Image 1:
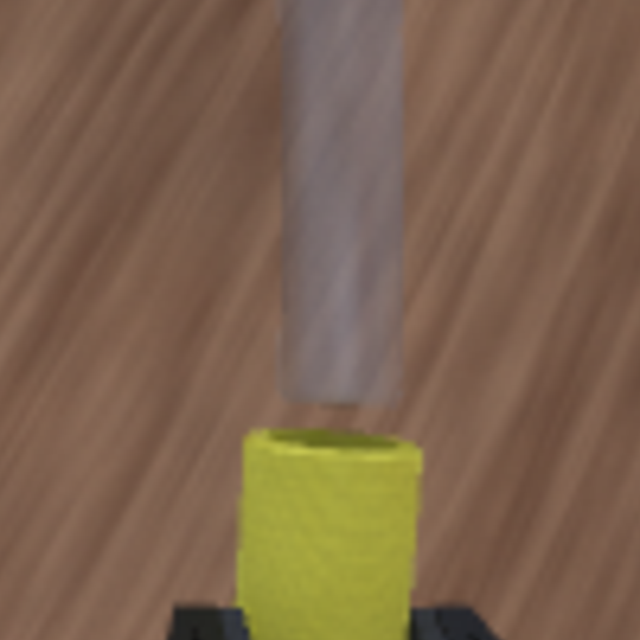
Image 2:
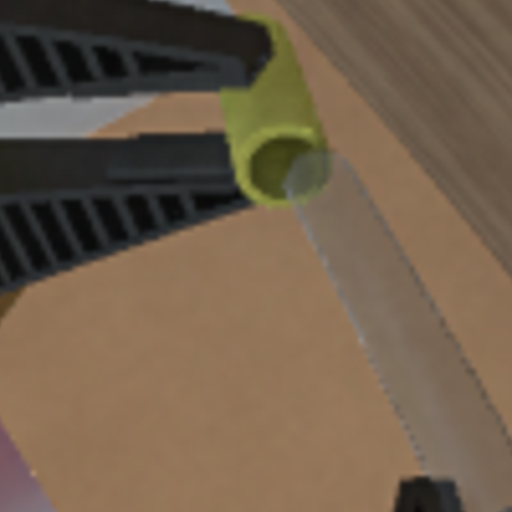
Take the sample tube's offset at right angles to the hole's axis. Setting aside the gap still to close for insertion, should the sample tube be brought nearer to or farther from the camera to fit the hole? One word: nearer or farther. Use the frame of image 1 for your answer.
nearer
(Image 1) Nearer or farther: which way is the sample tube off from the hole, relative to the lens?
Farther
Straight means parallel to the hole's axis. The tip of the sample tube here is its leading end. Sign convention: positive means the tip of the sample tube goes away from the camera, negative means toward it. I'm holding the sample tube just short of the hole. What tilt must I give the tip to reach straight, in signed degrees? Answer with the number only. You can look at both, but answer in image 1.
7
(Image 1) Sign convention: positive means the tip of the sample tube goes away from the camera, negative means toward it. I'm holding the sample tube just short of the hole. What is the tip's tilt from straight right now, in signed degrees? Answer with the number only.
-7
